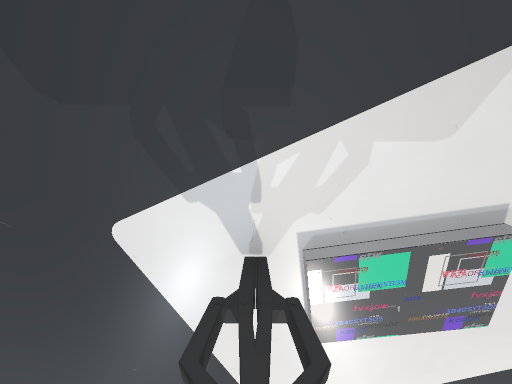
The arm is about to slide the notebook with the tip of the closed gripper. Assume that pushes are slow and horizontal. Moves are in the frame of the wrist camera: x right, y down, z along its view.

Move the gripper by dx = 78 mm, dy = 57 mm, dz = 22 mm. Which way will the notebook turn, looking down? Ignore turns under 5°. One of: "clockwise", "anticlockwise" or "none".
anticlockwise

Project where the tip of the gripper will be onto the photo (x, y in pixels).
(344, 317)

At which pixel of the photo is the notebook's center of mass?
(399, 289)

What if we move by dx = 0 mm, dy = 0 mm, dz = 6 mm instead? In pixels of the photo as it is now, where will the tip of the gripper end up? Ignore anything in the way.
(255, 259)

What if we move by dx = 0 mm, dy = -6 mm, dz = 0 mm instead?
(255, 253)
